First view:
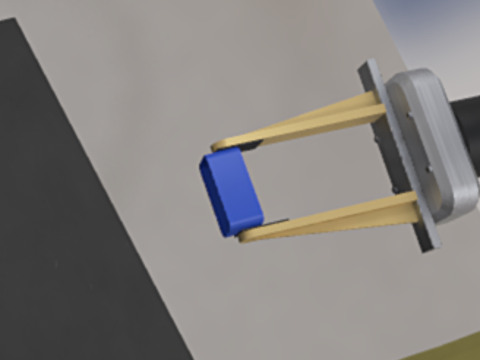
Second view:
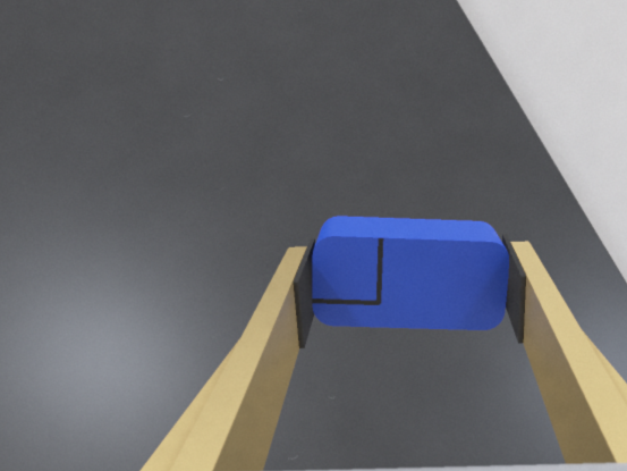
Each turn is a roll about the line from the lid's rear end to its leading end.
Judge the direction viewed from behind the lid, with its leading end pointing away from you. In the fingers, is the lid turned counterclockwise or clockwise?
Clockwise

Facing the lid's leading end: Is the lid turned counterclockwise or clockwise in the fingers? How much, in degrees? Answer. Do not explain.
Counterclockwise, 4 degrees
